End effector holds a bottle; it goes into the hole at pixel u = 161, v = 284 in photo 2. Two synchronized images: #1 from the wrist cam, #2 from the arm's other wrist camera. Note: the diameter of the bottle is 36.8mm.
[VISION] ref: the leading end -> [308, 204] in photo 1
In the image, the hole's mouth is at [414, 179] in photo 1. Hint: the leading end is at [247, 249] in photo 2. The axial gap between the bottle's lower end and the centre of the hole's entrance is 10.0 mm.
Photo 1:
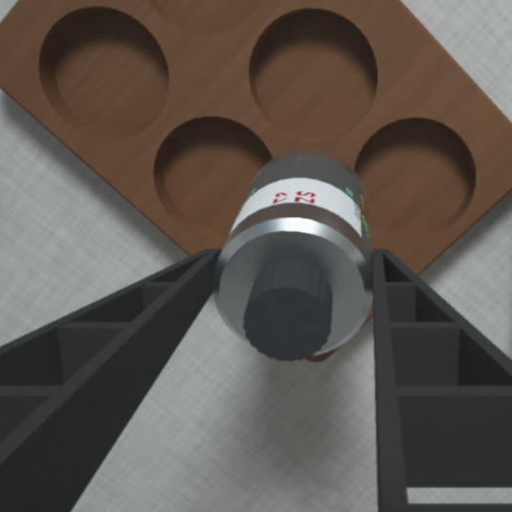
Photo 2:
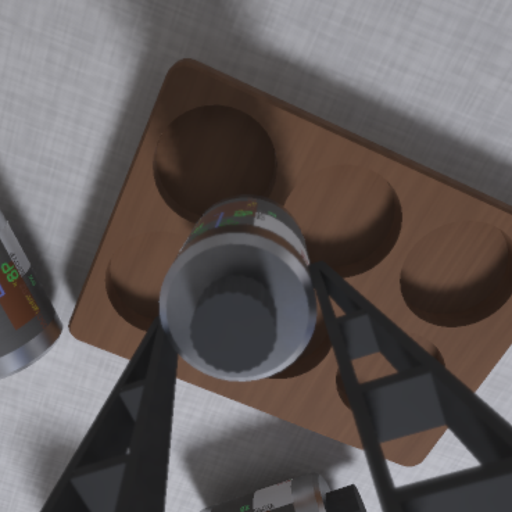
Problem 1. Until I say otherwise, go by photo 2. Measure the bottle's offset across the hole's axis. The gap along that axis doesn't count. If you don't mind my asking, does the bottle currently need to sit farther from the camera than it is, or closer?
farther

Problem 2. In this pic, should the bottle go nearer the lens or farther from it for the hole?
Farther

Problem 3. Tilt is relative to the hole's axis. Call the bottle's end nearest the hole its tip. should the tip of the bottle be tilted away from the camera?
no

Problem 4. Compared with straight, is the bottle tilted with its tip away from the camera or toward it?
It's tilted with its tip away from the camera.

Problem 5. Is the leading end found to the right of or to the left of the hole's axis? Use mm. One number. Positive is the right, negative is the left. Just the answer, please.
+27.1

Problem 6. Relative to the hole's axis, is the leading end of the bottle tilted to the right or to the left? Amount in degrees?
5 degrees right
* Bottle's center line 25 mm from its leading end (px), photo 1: [302, 238]
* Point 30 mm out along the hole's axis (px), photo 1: [423, 200]
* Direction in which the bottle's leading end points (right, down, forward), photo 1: [-0.02, -0.41, 0.91]
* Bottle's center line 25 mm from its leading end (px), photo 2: [243, 272]
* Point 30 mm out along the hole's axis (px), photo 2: [151, 327]
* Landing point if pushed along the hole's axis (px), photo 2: [246, 238]
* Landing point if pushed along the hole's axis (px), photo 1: [311, 197]
